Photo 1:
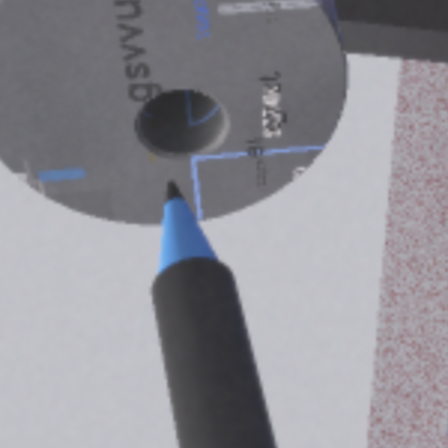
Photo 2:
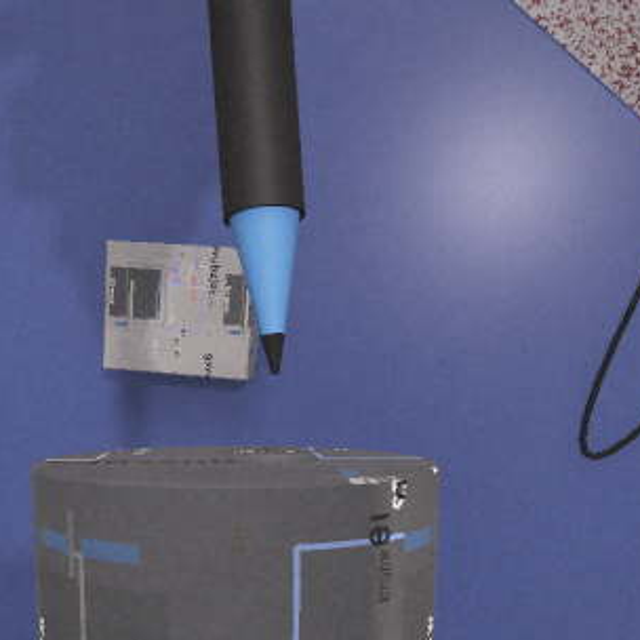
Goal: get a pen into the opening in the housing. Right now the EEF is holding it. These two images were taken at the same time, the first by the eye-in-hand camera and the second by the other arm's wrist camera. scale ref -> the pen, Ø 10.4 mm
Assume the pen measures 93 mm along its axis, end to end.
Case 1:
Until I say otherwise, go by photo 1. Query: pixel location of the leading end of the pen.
(171, 183)
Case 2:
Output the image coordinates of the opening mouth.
(182, 125)
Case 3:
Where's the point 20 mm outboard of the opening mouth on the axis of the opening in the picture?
(190, 232)
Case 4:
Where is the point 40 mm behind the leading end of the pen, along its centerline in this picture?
(222, 420)
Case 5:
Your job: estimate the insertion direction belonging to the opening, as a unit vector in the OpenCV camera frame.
[-0.11, -0.79, 0.60]
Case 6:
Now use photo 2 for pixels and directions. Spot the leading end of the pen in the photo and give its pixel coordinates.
(275, 373)
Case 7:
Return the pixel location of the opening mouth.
(273, 458)
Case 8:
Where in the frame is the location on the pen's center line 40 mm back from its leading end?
(252, 50)
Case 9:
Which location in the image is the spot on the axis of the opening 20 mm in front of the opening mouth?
(274, 302)
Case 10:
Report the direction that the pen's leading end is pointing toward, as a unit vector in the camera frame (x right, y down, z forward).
[0.07, 1.00, 0.05]
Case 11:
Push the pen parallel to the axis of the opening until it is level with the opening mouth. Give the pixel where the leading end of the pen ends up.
(274, 459)
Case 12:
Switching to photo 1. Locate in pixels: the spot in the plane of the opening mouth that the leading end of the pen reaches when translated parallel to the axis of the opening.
(167, 127)
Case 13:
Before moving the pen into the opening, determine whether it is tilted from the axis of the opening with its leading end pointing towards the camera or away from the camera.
Away
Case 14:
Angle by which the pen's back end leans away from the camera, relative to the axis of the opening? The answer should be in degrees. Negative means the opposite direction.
-4
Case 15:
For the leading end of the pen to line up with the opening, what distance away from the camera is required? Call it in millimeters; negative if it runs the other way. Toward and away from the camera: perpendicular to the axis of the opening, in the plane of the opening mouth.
0
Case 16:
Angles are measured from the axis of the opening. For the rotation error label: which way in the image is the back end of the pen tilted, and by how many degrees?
Right, 6°
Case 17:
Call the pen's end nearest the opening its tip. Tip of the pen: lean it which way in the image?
Right
